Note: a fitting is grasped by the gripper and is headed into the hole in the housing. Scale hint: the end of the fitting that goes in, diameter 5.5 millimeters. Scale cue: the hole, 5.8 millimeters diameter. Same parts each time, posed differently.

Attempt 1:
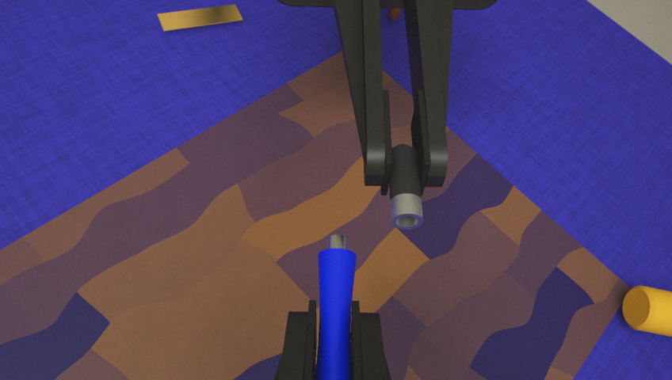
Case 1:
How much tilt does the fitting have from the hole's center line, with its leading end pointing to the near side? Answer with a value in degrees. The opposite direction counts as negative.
3.1
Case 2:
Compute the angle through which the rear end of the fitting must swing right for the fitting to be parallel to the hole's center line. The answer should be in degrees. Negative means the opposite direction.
1.1
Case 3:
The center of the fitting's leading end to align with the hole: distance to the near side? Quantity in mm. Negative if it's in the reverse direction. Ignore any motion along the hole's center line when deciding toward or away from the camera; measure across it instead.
7.1

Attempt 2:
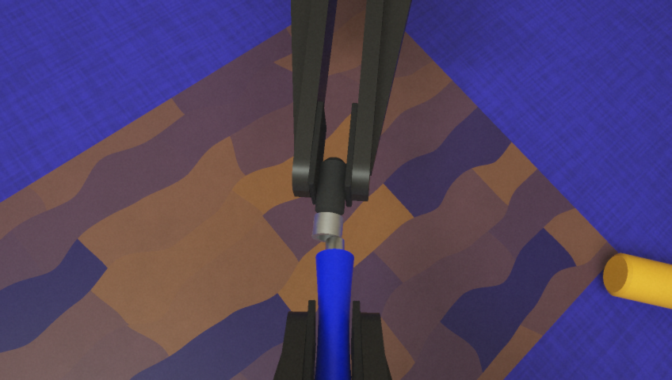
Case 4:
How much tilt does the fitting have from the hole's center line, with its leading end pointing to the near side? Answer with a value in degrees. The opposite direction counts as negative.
-11.8
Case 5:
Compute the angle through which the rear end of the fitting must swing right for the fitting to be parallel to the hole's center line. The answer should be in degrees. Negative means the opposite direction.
-3.9
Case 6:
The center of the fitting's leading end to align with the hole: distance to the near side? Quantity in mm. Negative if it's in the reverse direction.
-0.2

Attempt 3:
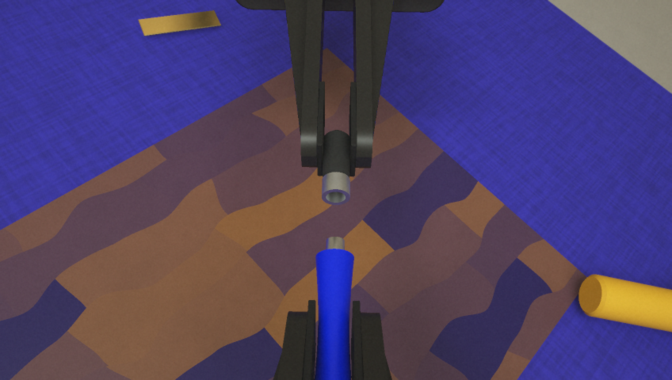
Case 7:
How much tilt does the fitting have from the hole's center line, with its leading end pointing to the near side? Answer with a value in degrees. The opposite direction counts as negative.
0.0
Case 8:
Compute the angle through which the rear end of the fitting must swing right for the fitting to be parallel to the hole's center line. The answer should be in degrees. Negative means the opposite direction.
0.0
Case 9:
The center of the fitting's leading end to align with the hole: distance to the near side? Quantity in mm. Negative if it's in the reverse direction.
0.0

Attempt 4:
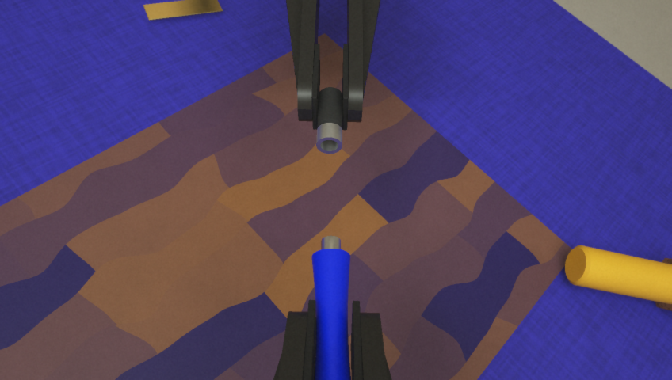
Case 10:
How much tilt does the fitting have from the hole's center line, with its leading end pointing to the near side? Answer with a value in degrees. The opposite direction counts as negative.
1.8
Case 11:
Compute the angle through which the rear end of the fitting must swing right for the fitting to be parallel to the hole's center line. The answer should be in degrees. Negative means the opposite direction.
-1.7
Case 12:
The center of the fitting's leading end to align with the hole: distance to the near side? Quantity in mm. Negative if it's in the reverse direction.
-3.7

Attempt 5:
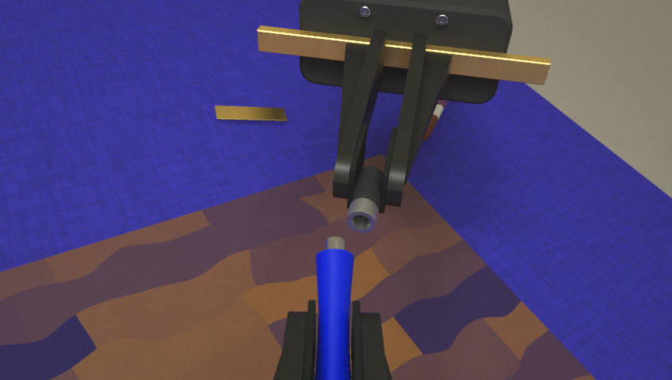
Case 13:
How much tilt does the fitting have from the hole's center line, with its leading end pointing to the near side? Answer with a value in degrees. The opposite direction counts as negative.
14.5
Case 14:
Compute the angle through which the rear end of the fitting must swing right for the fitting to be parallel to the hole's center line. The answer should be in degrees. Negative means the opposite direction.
-12.0

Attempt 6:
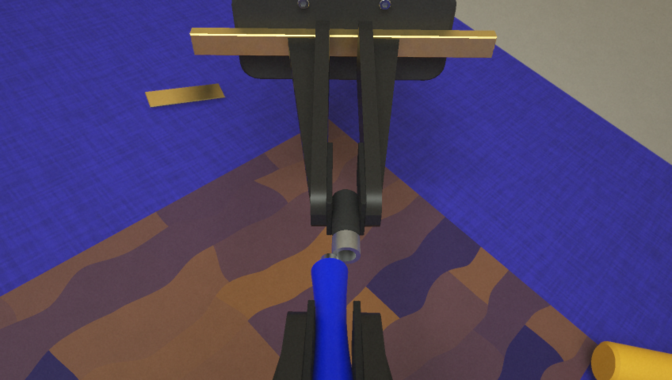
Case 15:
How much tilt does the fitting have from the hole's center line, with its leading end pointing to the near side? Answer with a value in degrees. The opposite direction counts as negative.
-14.6
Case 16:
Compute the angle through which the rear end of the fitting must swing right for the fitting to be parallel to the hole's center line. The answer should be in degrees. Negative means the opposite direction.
-1.9
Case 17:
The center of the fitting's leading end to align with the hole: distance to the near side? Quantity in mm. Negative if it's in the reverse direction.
1.1

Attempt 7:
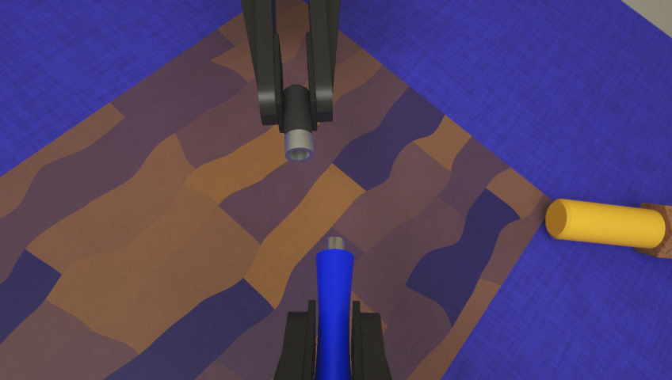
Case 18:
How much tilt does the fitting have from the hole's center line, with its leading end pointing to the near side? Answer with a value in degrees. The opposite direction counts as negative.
-7.4
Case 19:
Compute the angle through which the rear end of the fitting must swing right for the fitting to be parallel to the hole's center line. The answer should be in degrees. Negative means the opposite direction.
5.2
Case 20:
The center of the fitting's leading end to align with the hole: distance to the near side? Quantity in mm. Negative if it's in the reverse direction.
5.2
